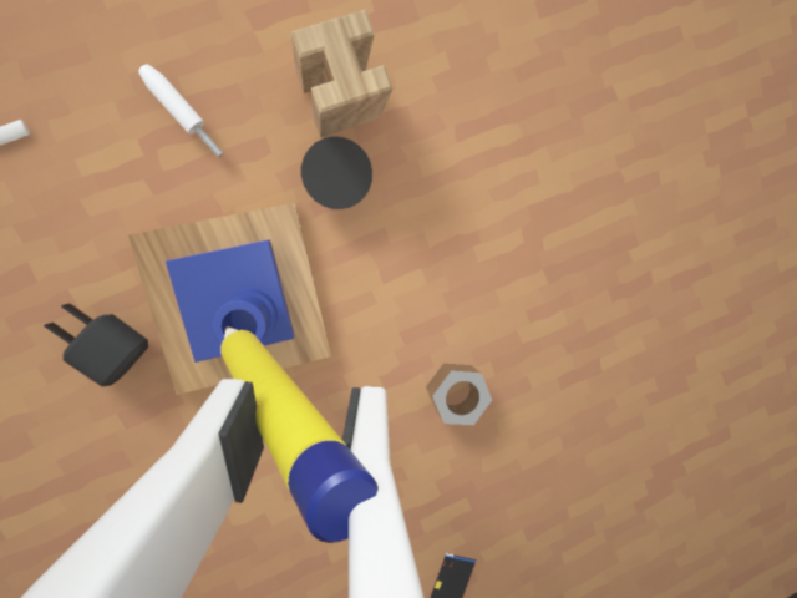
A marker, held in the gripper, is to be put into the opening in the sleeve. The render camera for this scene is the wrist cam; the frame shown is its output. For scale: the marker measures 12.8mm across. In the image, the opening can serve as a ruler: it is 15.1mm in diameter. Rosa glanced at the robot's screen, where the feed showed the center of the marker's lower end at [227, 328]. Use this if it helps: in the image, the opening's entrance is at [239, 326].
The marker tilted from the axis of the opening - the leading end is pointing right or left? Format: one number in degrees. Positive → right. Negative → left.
-19.5
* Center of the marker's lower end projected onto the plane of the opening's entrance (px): [235, 321]
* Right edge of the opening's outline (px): [256, 325]
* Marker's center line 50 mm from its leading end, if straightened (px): [191, 360]
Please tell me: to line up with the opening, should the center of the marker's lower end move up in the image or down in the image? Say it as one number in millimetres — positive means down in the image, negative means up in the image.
+2
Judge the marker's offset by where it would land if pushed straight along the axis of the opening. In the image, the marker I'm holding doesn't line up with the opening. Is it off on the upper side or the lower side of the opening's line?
upper
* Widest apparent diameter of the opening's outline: 36 px
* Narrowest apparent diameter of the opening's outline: 33 px
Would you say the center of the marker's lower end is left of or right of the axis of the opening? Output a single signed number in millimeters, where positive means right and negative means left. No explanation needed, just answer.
-1
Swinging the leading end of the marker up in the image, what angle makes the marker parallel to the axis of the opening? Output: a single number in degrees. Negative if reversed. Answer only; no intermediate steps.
-4.3
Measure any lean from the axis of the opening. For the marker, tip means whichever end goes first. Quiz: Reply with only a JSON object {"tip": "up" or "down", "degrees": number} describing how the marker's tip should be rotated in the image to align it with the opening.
{"tip": "down", "degrees": 4.3}
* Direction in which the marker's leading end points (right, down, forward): [-0.49, -0.18, 0.85]
